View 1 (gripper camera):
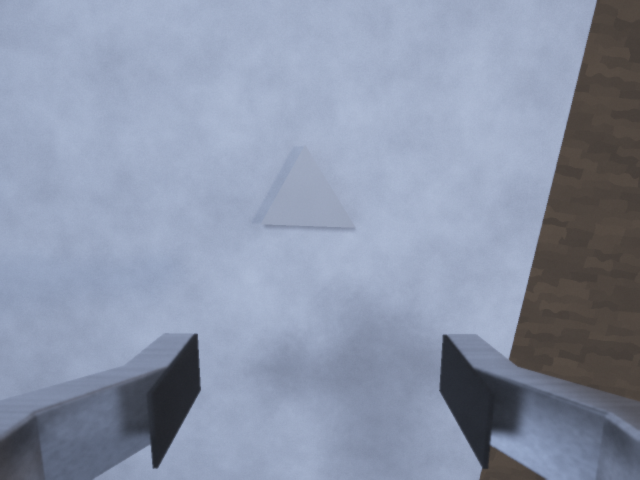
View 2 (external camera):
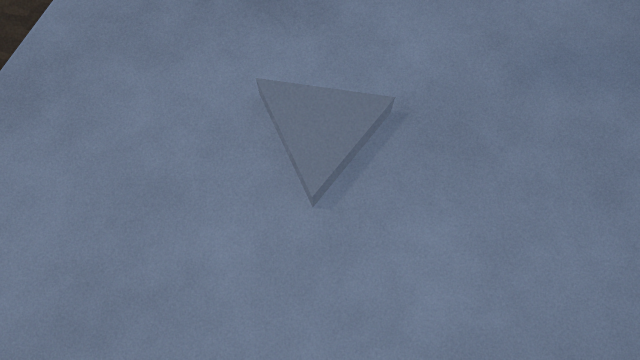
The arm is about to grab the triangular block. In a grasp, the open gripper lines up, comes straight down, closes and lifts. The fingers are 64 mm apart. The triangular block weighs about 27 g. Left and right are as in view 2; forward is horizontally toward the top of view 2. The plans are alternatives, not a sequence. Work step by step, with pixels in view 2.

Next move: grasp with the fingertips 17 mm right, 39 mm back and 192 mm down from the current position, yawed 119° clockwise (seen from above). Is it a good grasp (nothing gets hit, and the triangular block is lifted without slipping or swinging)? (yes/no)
Open fingertips: (305, 188) and (381, 96)
Their height above the table: 8 mm
Way in: a finger hits the triangular block at (307, 187).
Answer: no

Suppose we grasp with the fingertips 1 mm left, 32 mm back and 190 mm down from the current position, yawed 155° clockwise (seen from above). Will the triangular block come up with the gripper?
Open fingertips: (245, 142) and (369, 108)
Their height above the table: 10 mm
Way in: a finger hits the triangular block at (367, 93).
Answer: No
